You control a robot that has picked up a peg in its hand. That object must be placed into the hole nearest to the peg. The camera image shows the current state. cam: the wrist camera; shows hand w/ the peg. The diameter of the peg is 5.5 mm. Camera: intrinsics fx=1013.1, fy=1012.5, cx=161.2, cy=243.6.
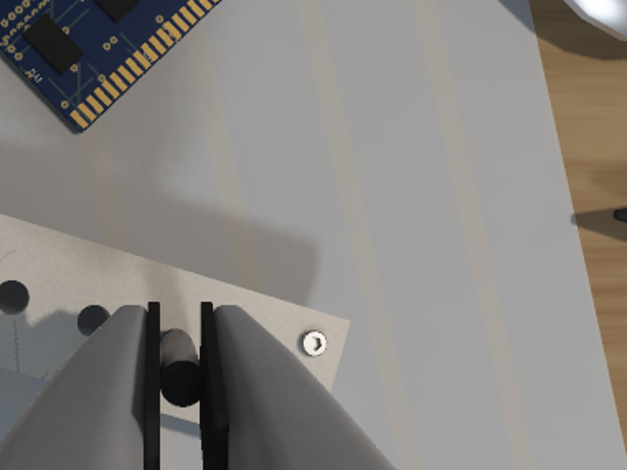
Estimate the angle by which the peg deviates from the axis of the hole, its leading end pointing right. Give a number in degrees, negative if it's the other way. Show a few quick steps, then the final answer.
Leading end at (176, 346)
30 mm back along its center line: (180, 366)
If it were straight, that would be at (216, 365)
The difference has a component of 35.9 px left
At about 7.23 px/mm, that's 35.9 / 7.23 = 5.0 mm
Its back end leans asin(5.0 / 30) = 10° that way, so its leading end points right
Answer: +10
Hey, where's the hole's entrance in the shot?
(175, 345)
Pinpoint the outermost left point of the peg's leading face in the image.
(160, 346)
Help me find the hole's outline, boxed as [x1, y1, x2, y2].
[158, 328, 191, 362]
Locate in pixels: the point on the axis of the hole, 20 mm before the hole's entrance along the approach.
(199, 357)
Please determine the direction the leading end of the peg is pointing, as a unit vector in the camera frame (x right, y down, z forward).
[0.00, 0.01, 1.00]
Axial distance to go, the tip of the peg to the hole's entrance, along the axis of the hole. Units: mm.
Hard to tell when looking along the axis: about 0 to 9 mm. A look from the side would settle it.
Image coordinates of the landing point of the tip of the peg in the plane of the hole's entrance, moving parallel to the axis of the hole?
(174, 345)
